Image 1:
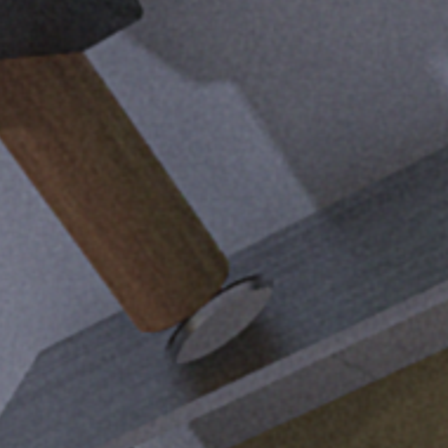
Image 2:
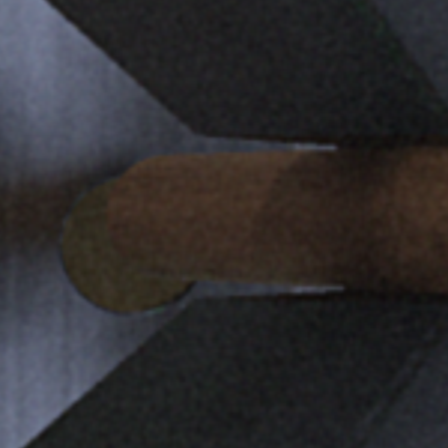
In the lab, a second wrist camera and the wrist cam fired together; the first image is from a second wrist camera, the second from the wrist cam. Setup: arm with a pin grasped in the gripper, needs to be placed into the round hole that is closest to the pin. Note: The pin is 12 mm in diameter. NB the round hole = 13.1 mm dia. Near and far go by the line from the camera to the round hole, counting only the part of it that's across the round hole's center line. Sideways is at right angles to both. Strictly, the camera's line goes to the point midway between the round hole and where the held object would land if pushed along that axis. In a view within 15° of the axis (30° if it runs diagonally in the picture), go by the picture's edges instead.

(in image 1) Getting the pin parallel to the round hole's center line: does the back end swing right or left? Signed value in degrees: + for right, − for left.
0
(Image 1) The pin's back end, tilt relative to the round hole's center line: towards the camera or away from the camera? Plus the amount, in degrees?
0°
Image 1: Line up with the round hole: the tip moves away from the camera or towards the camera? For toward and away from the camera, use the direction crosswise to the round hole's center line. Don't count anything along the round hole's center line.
Towards
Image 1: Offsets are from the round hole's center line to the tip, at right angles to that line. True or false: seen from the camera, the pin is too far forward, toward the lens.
False
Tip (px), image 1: (186, 298)
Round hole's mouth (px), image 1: (219, 317)
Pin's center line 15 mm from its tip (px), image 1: (109, 189)
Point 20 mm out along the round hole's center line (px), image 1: (115, 169)
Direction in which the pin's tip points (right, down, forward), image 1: [0.51, 0.83, 0.22]
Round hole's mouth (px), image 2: (136, 244)
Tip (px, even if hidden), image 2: (168, 216)
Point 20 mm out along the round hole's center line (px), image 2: (249, 248)
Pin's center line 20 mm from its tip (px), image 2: (284, 218)
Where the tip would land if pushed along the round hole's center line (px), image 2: (152, 216)
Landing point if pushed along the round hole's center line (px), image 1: (201, 319)
